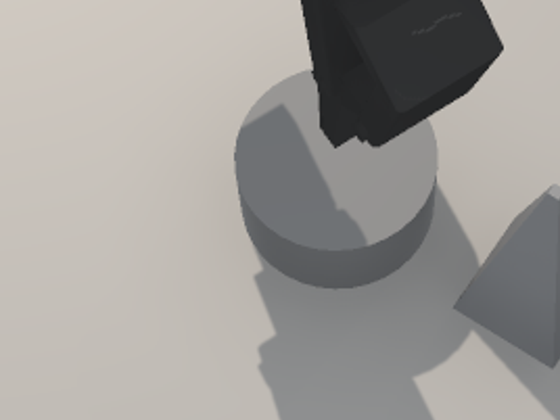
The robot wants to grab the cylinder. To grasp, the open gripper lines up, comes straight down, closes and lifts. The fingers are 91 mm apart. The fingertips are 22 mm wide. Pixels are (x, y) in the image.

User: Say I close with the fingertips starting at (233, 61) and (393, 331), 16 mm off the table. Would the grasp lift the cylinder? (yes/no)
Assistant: yes
